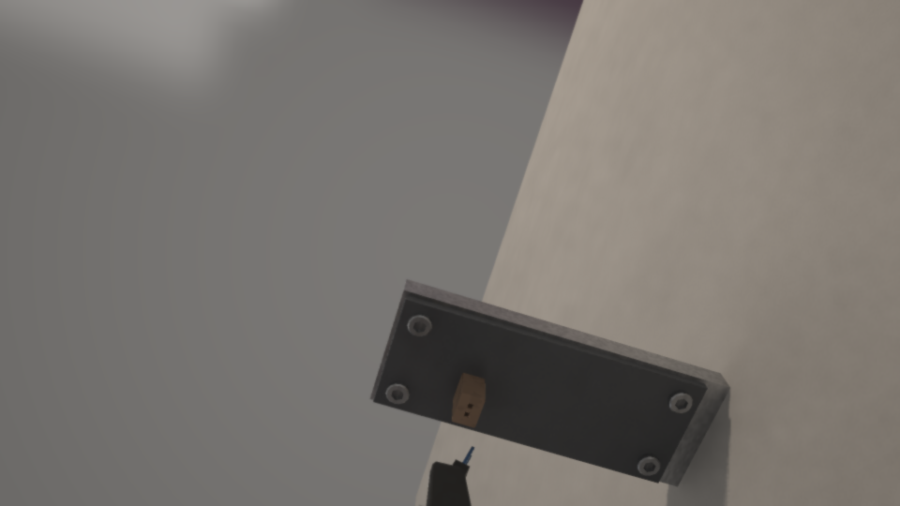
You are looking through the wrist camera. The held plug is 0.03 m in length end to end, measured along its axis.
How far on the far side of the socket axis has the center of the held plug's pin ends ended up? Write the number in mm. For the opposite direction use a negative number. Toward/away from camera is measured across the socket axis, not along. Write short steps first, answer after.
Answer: Tip at (471, 451), socket at (468, 410)
Gap along the axis ≈ 11.0 mm
Pushed straight in, it lands at (471, 424)
Its miss has a component of 13.9 px further from the camera
Scale that way ≈ 3.43 px/mm
Offset = 13.9 / 3.43 = 4.1 mm
Final answer: 4.1
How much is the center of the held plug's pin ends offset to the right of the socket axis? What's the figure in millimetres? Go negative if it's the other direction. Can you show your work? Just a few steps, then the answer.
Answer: Tip at (471, 451), socket at (468, 410)
Gap along the axis ≈ 11.0 mm
Pushed straight in, it lands at (471, 424)
Its miss has a component of 3.4 px to the right
Scale that way ≈ 4.01 px/mm
Offset = 3.4 / 4.01 = 0.8 mm
Final answer: 0.8
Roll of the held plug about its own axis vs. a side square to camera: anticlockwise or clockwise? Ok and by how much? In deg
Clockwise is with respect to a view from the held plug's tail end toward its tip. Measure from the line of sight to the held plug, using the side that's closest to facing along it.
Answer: 8 deg anticlockwise
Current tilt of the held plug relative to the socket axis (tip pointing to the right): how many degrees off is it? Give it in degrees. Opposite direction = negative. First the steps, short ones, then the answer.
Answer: Tip at (471, 451)
10 mm back along its center line: (456, 478)
If it were straight, that would be at (471, 480)
The difference has a component of 15.4 px to the left
At about 4.53 px/mm, that's 15.4 / 4.53 = 3.4 mm
Its tail end leans asin(3.4 / 10) = 20° that way, so its tip points to the right
Final answer: 20
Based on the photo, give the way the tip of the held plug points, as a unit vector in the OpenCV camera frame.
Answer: [0.37, -0.32, 0.87]
